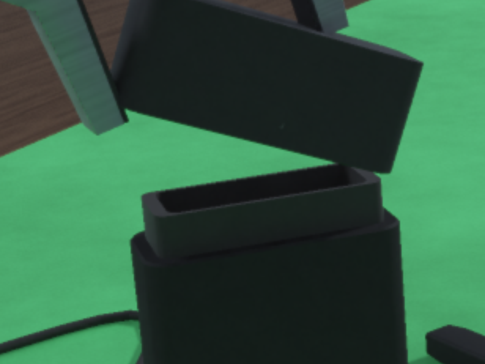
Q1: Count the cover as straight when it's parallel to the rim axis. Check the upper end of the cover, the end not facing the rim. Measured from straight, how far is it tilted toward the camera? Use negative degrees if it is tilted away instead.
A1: -7°

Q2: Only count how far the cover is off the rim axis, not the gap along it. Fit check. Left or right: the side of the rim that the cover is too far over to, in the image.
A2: Left

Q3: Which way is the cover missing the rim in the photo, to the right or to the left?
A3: It's missing it to the left.

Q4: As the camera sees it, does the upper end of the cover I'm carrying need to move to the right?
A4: No

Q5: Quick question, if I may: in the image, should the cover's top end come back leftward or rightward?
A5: It should come back 21° leftward.

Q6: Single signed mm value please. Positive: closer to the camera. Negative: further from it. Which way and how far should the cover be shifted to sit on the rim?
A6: -32.4
